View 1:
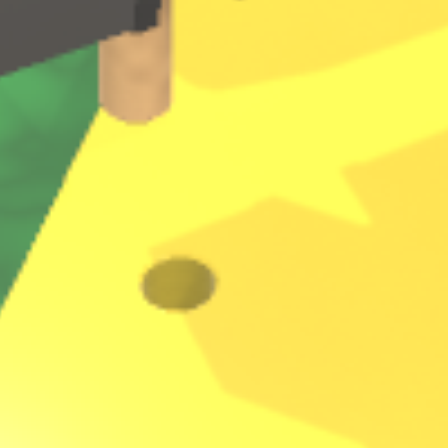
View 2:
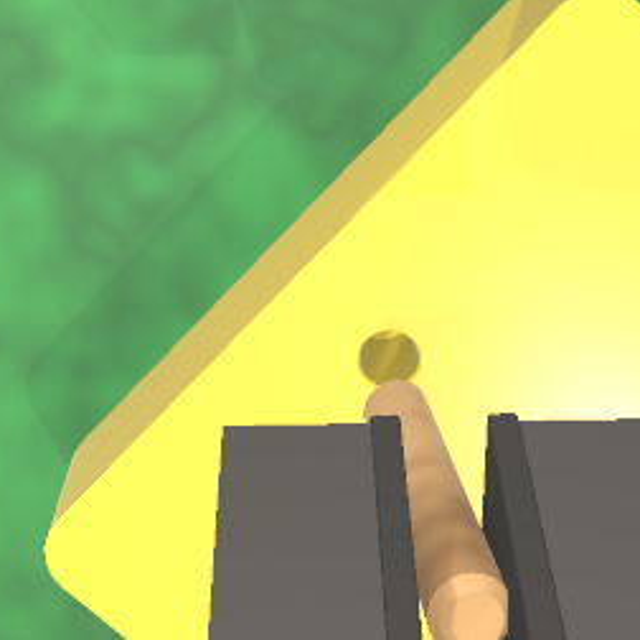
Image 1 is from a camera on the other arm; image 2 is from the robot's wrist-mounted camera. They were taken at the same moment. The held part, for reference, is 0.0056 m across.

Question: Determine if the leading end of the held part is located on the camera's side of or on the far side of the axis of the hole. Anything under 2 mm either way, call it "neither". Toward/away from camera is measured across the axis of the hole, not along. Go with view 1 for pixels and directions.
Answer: far side

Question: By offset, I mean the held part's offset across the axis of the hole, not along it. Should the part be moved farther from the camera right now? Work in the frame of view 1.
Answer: No
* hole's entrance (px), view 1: (178, 282)
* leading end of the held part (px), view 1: (135, 107)
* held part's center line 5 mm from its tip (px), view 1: (135, 54)
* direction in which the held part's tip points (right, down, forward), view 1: [-0.08, 0.76, 0.64]
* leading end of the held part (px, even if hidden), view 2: (394, 407)
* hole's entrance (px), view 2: (389, 360)
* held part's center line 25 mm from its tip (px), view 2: (458, 582)
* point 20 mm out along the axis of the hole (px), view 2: (405, 477)
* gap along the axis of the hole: 16 mm
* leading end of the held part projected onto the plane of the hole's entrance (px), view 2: (382, 320)
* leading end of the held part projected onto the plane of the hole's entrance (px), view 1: (148, 252)
